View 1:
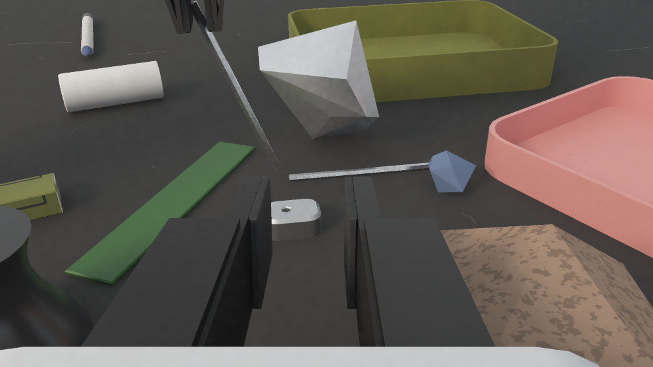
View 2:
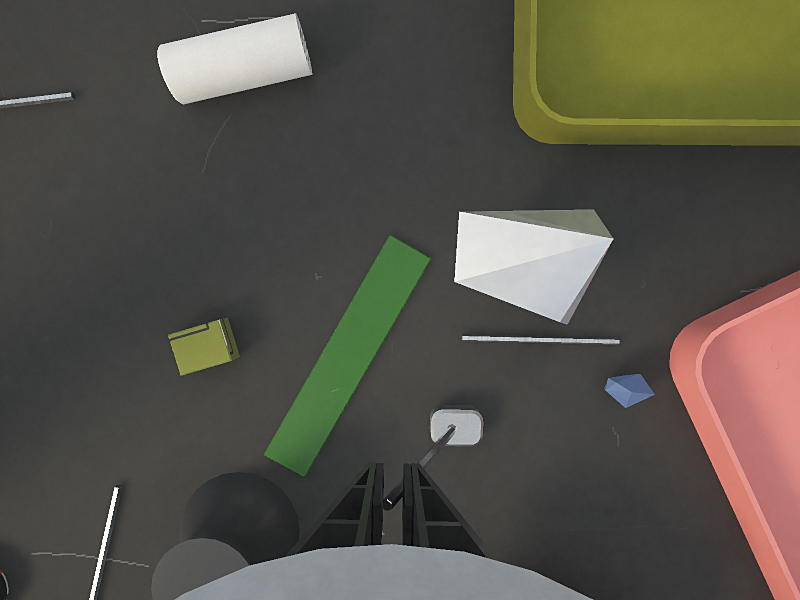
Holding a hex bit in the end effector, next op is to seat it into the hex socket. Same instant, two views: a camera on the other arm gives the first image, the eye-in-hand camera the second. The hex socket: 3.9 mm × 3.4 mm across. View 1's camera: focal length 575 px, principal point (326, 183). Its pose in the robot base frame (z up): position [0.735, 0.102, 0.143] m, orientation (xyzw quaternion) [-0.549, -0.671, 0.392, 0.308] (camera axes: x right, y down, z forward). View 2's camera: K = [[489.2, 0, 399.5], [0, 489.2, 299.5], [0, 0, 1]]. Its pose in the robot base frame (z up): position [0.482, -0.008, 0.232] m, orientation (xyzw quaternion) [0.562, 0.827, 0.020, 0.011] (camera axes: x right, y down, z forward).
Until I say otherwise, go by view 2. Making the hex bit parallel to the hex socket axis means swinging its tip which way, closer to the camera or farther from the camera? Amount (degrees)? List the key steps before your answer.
Tip at (451, 430)
50 mm back along its center line: (414, 474)
If it were straight, that would be at (468, 479)
The difference has a component of 19.0 px closer to the camera
At about 3.02 px/mm, that's 19.0 / 3.02 = 6.3 mm
Its tail end leans asin(6.3 / 50) = 7° that way, so its tip points farther from the camera
Answer: 7° closer
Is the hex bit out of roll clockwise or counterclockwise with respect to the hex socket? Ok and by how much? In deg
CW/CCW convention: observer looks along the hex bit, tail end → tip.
Unclear from this view: somewhere between 18° clockwise and 13° counterclockwise. I'd look again from closer, or from another side.
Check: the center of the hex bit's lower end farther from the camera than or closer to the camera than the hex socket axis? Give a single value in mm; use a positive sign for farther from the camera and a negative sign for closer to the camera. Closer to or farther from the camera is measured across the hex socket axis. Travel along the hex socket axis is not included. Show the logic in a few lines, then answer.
View 2: tip at (451, 430), hex socket at (452, 429)
View 1: tip at (278, 169), hex socket at (286, 209)
Let g be the gap along the axis, d the offset away from view 2's camera, and s the offset to the right in view 2
s ≈ -0.4 mm
In view 2 it looks 0.6 mm out along the axis: 0.32 g + 0.95 d = 0.6
In view 1 it looks 16.9 mm out along the axis: 0.84 g - 0.49 d + 0.22 s = 16.9
Solving: g = 17.2 mm, d = -5.2 mm
Answer: -5.2
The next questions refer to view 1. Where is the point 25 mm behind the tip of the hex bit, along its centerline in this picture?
(252, 119)
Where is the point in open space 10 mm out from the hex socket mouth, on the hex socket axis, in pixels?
(285, 189)
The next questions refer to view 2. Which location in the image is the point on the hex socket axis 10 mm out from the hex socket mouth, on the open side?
(454, 436)
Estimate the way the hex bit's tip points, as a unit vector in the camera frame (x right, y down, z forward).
[0.35, -0.03, 0.94]
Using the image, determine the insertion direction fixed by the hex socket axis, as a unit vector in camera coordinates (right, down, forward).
[0.00, -0.05, 1.00]
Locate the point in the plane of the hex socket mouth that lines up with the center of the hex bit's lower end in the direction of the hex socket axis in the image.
(447, 419)
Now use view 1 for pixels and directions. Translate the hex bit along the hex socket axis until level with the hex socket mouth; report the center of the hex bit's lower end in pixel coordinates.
(280, 204)
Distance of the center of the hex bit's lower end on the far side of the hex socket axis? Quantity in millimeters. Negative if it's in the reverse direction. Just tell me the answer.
4.5
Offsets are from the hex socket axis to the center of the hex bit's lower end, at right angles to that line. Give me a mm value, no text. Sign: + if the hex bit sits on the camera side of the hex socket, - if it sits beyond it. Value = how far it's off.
-4.5
